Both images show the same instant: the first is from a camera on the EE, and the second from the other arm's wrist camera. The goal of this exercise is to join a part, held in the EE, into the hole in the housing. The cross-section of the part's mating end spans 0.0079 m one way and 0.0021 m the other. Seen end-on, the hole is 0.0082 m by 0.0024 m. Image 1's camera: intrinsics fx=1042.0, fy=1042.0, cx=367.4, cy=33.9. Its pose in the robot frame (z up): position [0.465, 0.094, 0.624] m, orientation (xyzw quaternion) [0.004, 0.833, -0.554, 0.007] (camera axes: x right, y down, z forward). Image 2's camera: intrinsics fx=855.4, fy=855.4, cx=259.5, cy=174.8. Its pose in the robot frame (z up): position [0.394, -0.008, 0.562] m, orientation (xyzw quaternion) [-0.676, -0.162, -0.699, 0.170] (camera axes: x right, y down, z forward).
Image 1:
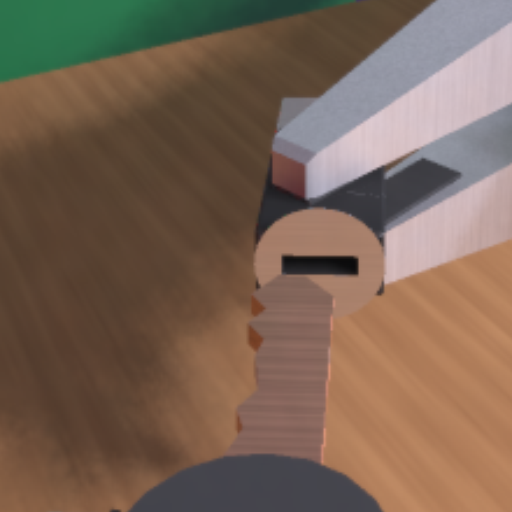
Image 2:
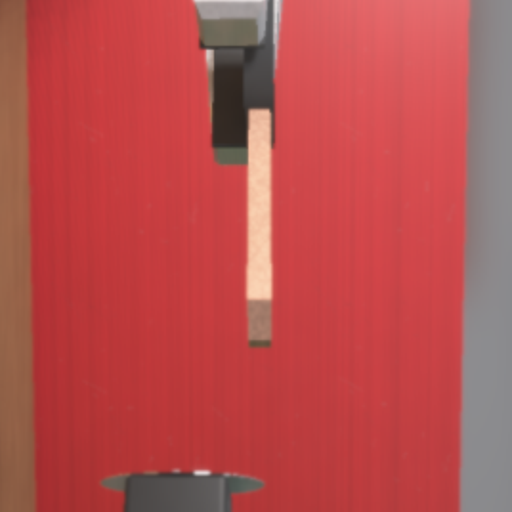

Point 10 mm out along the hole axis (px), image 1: (314, 324)
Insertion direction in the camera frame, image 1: [0.01, -0.37, 0.93]
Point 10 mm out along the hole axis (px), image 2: (187, 368)
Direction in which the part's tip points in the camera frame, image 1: [0.01, -0.37, 0.93]
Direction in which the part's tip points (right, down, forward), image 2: [0.00, 0.88, -0.47]
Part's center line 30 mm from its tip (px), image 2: (259, 78)
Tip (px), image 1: (291, 285)
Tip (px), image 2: (259, 343)
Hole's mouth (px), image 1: (319, 265)
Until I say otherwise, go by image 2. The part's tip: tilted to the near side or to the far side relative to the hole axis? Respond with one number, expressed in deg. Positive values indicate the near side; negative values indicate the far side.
0
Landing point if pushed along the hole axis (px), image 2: (259, 488)
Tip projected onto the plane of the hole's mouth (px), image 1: (301, 211)
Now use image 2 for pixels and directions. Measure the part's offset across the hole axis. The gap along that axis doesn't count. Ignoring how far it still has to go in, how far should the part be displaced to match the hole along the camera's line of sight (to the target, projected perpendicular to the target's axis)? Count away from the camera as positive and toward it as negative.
-2 mm
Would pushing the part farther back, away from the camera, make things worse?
Yes
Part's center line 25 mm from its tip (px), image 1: (263, 496)
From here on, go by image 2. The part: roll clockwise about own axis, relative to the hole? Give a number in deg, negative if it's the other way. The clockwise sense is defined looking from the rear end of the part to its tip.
1
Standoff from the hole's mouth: 13 mm
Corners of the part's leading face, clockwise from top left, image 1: (278, 274), (304, 275), (304, 295), (279, 294)
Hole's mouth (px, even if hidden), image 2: (183, 485)
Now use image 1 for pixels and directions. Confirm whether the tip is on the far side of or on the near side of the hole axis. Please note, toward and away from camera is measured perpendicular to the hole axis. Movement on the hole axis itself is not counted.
Near side
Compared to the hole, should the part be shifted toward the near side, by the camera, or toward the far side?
Toward the far side, 6 mm.
